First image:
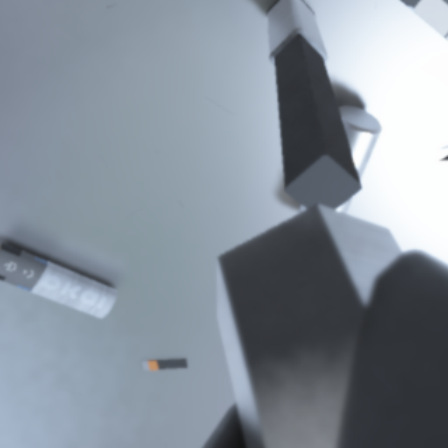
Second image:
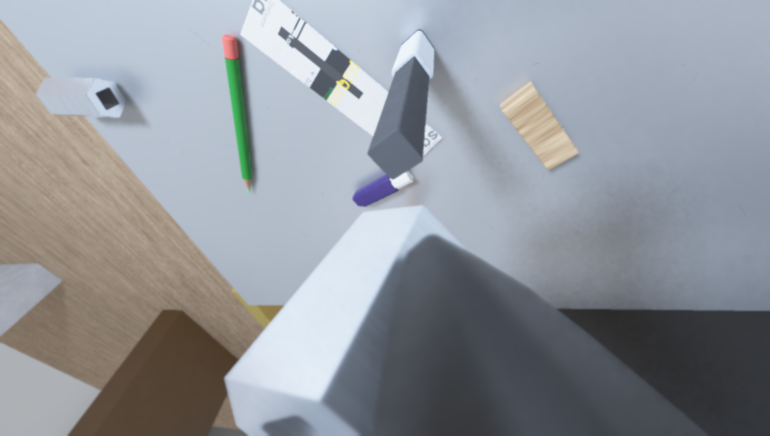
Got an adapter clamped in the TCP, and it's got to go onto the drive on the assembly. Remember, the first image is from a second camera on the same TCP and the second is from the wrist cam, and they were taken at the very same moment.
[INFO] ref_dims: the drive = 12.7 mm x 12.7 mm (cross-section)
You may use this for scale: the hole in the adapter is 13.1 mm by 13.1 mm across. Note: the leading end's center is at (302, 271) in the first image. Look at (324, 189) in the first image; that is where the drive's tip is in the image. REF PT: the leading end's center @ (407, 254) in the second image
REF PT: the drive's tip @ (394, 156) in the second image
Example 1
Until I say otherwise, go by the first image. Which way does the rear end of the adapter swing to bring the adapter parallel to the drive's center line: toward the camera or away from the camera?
toward
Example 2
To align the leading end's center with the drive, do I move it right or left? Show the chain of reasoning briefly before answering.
Leading end at (302, 271), drive at (324, 189)
Gap along the axis ≈ 31.7 mm
Pushed straight on, it lands at (290, 161)
Its miss has a component of 28.9 px left
Scale that way ≈ 4.72 px/mm
Offset = 28.9 / 4.72 = 6.1 mm
Answer: right
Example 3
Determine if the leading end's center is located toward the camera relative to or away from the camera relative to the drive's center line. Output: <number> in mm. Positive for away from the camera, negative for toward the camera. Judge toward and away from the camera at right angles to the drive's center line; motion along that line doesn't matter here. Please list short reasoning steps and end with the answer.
The first image: leading end at (302, 271), drive at (324, 189)
The second image: leading end at (407, 254), drive at (394, 156)
Let g be the gap along the axis, d the offset away from the first image's camera, and s the offset to the right in the first image
s ≈ -6.1 mm
In the first image it looks 11.8 mm out along the axis: 0.59 g + 0.81 d + 0.04 s = 11.8
In the second image it looks 22.1 mm out along the axis: 0.52 g - 0.83 d + 0.2 s = 22.1
Solving: g = 31.7 mm, d = -8.2 mm
Answer: -8.2
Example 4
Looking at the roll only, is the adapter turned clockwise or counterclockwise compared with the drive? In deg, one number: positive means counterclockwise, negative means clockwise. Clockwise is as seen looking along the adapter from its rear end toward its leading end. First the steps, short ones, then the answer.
Across its leading end, its midline runs from (256, 320) to (355, 215)
Matched to the drive, that would run from (246, 318) to (364, 219)
So it's rolled about 10° counterclockwise
Answer: 10
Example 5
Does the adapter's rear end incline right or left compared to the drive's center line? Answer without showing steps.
right
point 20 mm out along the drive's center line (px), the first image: (336, 251)
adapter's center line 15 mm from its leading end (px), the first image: (336, 359)
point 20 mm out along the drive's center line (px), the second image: (386, 197)
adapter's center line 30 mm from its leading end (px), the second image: (353, 366)
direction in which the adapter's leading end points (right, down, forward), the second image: [0.35, -0.49, 0.79]
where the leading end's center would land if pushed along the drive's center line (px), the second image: (415, 179)
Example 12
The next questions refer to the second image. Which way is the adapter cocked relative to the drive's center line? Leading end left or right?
right
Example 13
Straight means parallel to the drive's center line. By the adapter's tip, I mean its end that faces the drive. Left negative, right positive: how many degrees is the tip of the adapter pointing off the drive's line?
14°
